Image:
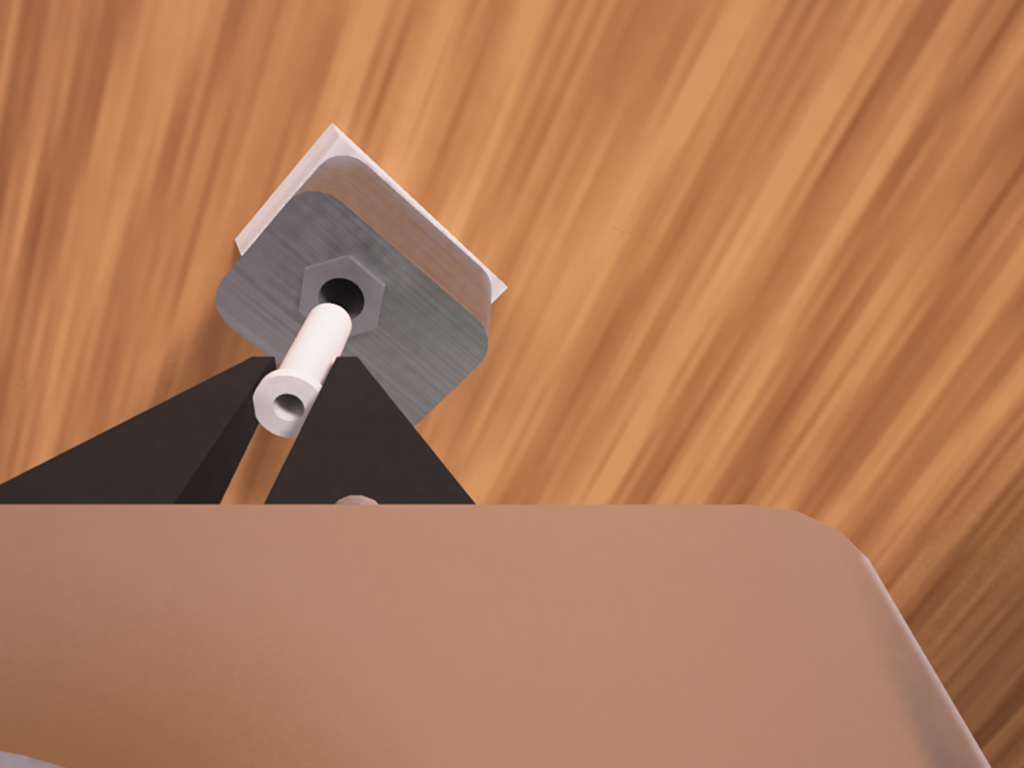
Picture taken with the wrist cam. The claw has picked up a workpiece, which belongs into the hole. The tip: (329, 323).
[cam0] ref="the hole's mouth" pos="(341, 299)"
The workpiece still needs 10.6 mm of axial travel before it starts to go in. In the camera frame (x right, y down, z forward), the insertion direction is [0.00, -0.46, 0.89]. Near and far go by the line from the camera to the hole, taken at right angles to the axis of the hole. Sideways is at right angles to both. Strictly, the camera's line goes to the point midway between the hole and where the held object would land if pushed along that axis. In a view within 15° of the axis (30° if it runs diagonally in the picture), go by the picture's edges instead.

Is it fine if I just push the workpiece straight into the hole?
Yes. It's lined up and straight, so push it straight in.
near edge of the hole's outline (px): (350, 280)
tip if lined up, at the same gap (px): (329, 323)
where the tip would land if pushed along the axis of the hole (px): (341, 300)
